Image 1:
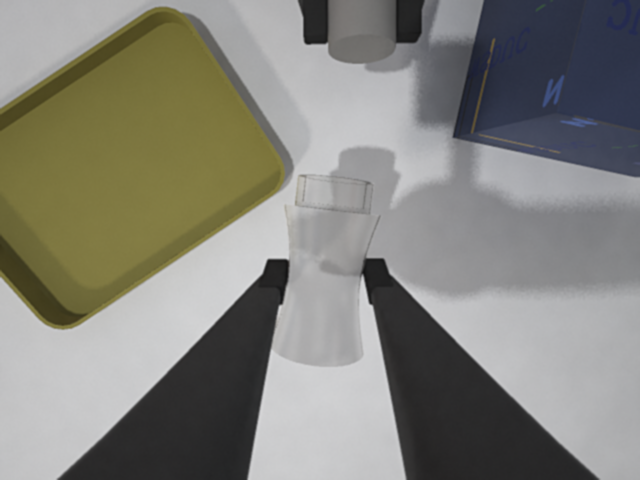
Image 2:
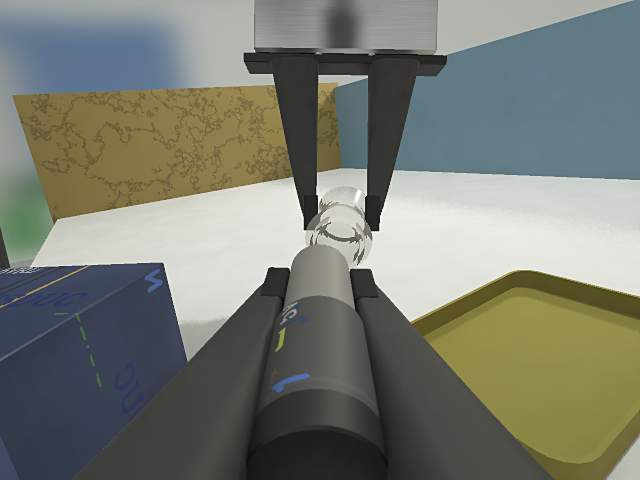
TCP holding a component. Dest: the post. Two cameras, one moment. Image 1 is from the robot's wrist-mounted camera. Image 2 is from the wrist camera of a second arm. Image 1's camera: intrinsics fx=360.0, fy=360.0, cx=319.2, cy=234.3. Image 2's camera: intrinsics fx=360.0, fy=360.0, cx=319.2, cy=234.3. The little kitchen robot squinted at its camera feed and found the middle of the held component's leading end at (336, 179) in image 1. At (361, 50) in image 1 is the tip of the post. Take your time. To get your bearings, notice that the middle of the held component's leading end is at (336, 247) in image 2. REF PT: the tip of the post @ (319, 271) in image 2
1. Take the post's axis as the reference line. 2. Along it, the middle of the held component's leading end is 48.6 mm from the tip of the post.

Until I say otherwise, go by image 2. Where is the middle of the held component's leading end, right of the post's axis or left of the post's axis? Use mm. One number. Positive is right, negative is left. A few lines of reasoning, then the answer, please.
Leading end at (336, 247), post at (319, 271)
Gap along the axis ≈ 48.6 mm
Pushed straight on, it lands at (340, 289)
Its miss has a component of 20.0 px right
Scale that way ≈ 2.22 px/mm
Offset = 20.0 / 2.22 = 9.0 mm
Answer: 9.0

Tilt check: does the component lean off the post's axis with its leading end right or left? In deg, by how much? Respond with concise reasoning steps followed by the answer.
Leading end at (336, 247)
50 mm back along its center line: (342, 221)
If it were straight, that would be at (334, 220)
The difference has a component of 8.6 px right
At about 1.41 px/mm, that's 8.6 / 1.41 = 6.1 mm
Its rear end leans asin(6.1 / 50) = 7° that way, so its leading end points left
Answer: left, 7 deg

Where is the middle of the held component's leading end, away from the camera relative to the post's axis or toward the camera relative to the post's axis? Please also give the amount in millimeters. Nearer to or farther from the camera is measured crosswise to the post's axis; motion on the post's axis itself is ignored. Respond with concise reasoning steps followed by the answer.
Image 2: leading end at (336, 247), post at (319, 271)
Image 1: leading end at (336, 179), post at (361, 50)
Let g be the gap along the axis, d the offset away from image 2's camera, and s the offset to the right in image 2
s ≈ 9.0 mm
In image 2 it looks 13.4 mm out along the axis: 0.45 g - 0.89 d + 0.06 s = 13.4
In image 1 it looks 47.9 mm out along the axis: 0.92 g + 0.38 d - 0.06 s = 47.9
Solving: g = 48.5 mm, d = 10.1 mm
Answer: away, 10.1 mm

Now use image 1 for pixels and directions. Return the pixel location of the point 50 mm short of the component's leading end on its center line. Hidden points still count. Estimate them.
(322, 295)

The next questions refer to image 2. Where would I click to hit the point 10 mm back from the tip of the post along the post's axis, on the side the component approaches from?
(319, 261)

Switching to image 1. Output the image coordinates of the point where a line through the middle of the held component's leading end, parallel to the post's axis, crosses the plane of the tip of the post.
(335, 60)

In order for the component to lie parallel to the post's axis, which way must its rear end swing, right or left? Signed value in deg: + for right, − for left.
7

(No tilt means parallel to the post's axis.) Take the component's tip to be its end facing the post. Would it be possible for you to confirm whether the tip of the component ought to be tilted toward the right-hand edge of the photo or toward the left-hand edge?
It ought to be tilted toward the left-hand edge.
